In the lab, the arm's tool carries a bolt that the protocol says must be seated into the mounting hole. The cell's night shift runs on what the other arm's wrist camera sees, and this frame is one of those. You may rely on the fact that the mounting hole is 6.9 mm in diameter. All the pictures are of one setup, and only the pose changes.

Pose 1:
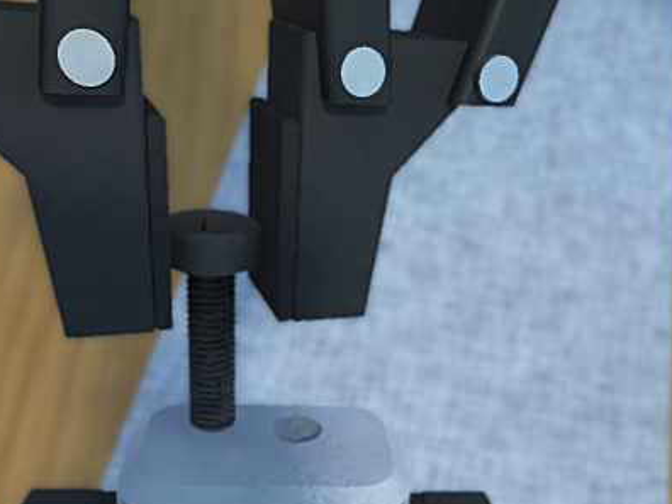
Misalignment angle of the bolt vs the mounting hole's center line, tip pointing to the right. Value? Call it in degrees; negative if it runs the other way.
0
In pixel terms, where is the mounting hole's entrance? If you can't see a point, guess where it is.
(295, 428)
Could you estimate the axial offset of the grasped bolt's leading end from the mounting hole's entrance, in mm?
1.0 mm

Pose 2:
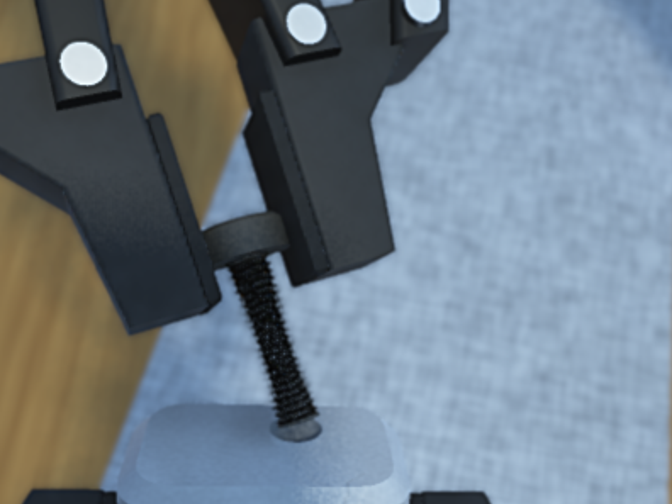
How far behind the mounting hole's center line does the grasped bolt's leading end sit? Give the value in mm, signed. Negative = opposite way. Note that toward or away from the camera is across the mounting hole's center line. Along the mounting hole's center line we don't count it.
-1.3
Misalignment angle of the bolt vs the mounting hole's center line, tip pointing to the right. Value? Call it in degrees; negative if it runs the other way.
20
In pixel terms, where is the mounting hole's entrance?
(295, 428)
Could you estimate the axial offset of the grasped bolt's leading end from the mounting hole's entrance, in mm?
1.8 mm

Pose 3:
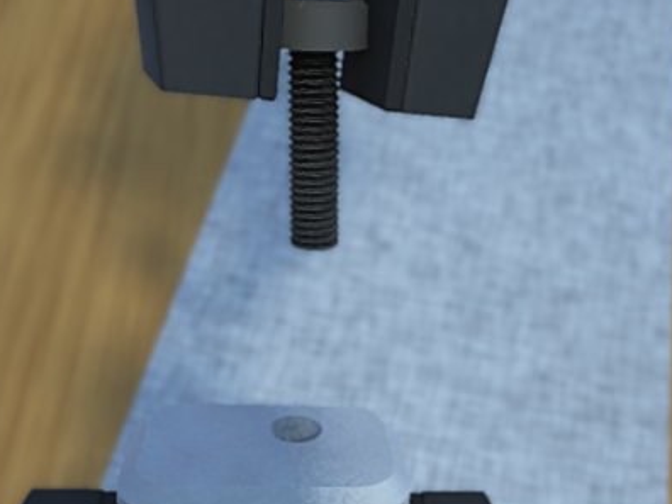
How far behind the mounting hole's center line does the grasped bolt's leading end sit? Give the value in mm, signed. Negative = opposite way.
1.6
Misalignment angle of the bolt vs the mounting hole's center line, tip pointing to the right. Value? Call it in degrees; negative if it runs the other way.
3
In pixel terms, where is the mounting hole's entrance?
(295, 428)
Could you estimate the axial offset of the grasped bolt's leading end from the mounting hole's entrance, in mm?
24.7 mm

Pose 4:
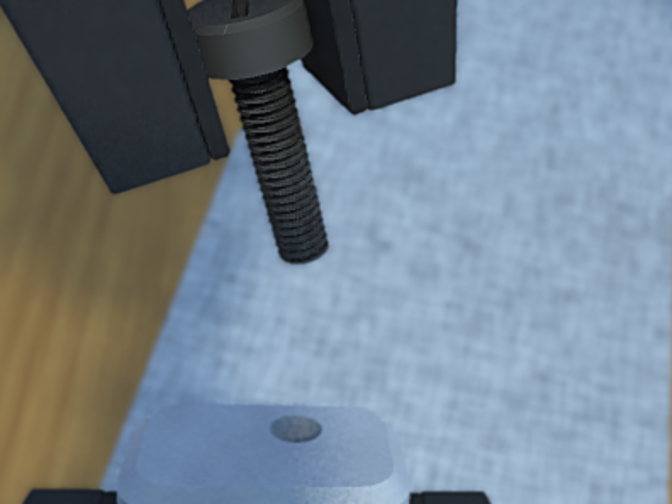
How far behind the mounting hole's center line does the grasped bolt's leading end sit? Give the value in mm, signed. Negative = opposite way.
-4.2
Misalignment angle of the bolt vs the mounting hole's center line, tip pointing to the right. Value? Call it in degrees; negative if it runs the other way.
15
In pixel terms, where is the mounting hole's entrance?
(295, 428)
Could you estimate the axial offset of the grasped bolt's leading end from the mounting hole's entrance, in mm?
25.6 mm

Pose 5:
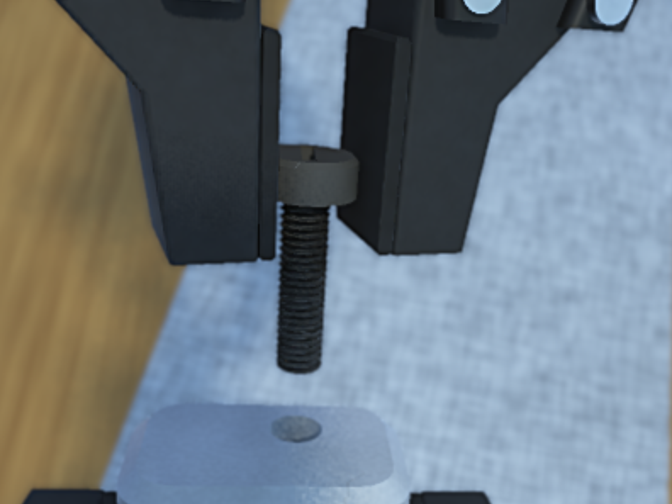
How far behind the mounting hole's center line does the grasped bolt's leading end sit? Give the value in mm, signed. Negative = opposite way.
0.0
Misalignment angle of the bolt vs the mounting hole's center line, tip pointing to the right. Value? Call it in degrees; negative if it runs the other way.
0
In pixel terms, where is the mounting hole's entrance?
(295, 428)
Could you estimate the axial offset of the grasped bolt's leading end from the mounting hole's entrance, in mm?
9.3 mm

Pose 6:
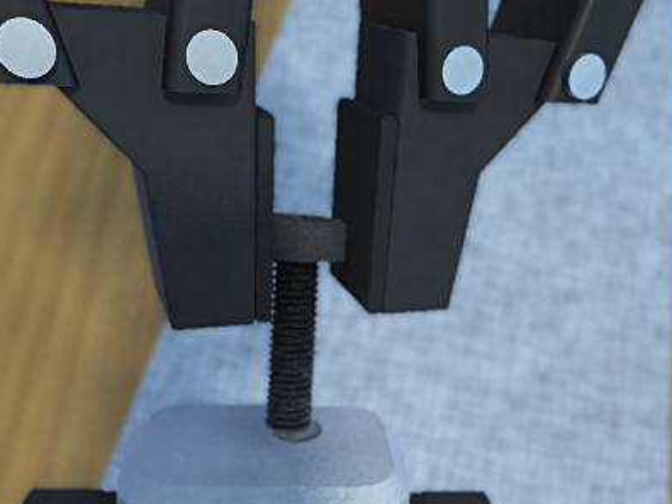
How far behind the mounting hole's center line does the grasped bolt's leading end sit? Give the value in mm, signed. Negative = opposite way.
-1.9
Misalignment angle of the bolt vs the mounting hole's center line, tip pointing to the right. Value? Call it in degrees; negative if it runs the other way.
-1
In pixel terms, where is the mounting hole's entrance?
(295, 428)
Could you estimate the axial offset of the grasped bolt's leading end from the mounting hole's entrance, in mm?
1.6 mm

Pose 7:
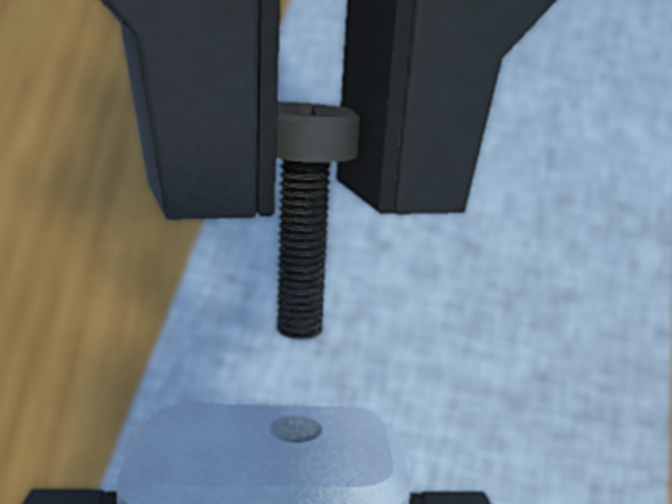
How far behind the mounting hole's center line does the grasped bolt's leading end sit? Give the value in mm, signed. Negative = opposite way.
0.2
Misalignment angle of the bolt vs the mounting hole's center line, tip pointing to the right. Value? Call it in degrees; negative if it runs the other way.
0
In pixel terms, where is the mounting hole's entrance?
(295, 428)
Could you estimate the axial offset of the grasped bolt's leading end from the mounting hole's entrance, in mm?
13.9 mm
